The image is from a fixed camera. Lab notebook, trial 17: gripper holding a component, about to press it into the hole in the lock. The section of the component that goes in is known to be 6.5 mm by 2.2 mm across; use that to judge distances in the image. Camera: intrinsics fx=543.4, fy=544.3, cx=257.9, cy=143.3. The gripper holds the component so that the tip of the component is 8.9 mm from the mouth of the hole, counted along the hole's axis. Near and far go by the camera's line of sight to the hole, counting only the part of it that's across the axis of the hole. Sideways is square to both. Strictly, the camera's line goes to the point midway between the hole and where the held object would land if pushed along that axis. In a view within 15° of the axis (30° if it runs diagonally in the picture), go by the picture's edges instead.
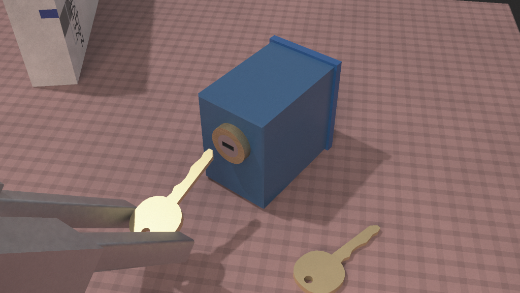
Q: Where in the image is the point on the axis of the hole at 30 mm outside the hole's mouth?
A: (184, 182)

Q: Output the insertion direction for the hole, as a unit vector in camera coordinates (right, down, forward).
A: [0.61, -0.53, 0.59]

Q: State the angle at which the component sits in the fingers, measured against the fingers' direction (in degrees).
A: 61 degrees

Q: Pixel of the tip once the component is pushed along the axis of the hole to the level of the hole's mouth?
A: (223, 140)

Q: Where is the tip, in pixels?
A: (211, 150)

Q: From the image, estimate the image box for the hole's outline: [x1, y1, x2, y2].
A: [222, 140, 233, 151]

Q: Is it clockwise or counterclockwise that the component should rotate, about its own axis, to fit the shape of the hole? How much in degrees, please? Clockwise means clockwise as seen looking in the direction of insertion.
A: Can't tell exactly from this view: somewhere between 8 degrees clockwise and 23 degrees counterclockwise. A closer look or another angle would help.

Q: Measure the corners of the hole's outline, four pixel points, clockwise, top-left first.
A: (222, 140), (233, 147), (233, 151), (222, 145)

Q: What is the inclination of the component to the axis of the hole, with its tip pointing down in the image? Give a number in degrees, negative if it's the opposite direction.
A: -12

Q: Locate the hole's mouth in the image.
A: (228, 146)

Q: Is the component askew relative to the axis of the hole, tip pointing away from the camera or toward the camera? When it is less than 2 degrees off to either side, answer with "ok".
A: toward

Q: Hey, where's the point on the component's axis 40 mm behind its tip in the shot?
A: (158, 219)
